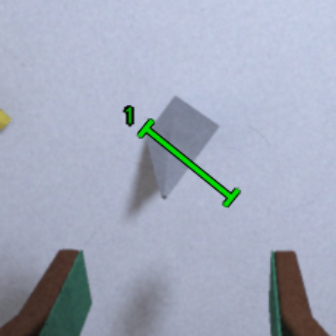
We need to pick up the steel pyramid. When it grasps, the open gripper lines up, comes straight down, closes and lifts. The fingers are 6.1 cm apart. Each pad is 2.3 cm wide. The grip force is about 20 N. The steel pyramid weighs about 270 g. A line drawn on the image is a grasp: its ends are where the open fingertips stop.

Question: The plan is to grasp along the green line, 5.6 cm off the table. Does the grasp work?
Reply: Yes
